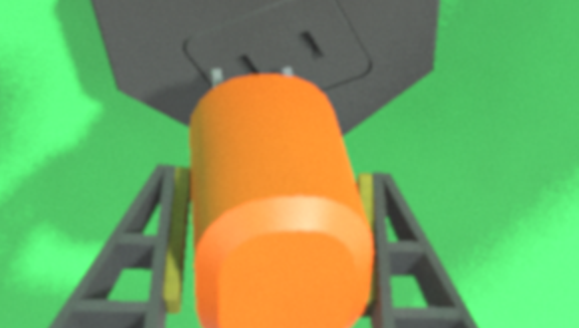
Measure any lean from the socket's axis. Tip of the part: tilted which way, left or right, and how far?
5° to the left

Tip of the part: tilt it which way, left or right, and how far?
5° to the right

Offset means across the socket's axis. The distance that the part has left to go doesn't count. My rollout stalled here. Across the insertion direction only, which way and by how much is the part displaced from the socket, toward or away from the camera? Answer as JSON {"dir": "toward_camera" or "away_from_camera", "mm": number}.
{"dir": "away_from_camera", "mm": 2.1}

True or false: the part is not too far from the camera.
False

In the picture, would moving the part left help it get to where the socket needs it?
No

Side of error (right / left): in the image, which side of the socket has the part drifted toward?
Left

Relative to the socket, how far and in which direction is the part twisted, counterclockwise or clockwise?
It's twisted 29° clockwise.

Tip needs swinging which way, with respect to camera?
Toward the camera.

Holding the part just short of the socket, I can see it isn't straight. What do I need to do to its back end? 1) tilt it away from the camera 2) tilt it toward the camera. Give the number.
1
